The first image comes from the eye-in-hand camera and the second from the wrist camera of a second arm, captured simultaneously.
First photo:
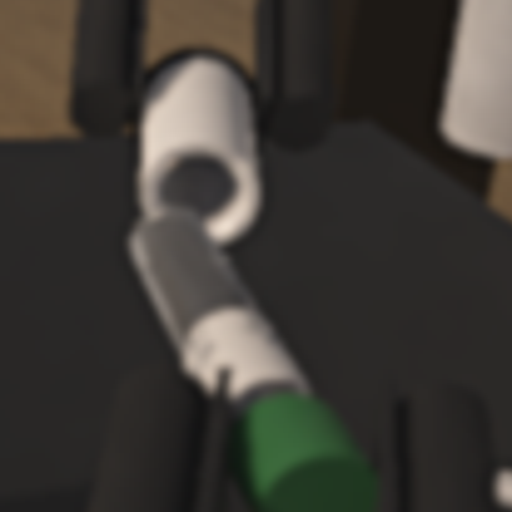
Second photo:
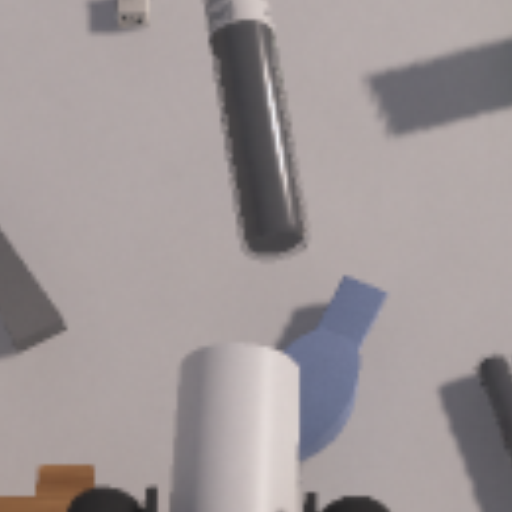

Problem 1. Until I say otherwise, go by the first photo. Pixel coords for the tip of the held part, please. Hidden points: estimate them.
(169, 240)
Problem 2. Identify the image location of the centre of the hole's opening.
(200, 195)
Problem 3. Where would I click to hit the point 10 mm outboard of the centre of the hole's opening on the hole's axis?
(200, 227)
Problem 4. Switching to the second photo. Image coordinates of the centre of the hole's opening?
(239, 371)
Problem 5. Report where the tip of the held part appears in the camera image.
(276, 247)
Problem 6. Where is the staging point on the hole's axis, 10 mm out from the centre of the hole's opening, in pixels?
(242, 306)
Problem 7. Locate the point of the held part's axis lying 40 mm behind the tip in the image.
(238, 14)
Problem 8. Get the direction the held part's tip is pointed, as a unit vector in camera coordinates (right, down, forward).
[0.16, 0.83, -0.53]
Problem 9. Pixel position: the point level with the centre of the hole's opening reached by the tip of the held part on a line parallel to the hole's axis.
(272, 366)
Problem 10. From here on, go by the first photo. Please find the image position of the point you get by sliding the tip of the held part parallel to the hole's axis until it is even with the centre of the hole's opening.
(169, 180)
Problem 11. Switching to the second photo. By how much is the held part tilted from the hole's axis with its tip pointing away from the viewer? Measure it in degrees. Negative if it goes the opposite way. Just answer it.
7
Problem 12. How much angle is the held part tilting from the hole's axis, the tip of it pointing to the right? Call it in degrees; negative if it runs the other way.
11
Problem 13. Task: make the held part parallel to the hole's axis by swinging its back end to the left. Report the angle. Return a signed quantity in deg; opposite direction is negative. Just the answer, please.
-11
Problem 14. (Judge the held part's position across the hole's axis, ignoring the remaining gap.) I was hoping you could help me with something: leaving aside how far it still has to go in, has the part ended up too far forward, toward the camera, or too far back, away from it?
forward
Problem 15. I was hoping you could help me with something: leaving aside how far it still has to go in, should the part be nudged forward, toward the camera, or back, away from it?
back
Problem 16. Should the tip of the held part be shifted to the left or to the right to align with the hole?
Left
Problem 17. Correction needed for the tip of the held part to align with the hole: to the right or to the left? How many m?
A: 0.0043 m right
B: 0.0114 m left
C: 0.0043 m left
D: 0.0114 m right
C
